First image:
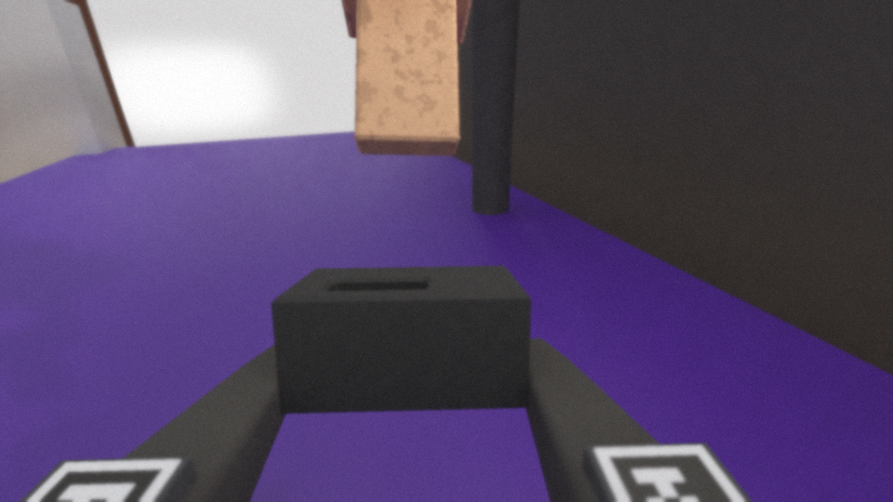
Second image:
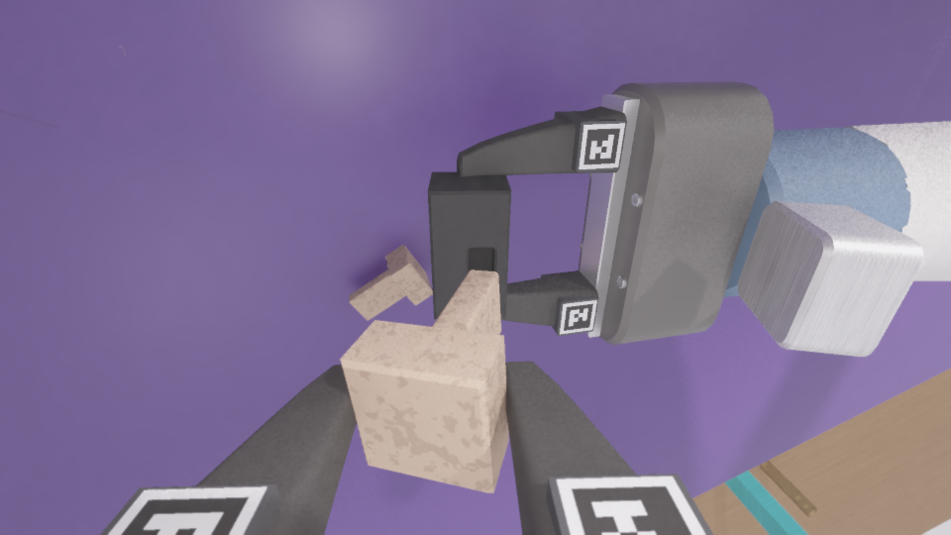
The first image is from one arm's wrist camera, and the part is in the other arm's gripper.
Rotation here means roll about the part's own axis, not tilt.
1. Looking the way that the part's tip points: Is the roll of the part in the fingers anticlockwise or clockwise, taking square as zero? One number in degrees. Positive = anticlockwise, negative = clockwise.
4
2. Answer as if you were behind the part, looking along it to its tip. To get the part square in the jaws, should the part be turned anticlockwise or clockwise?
Clockwise
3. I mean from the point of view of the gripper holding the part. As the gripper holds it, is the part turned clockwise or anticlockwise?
Anticlockwise
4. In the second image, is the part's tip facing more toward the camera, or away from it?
Away
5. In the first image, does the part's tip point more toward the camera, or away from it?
Toward
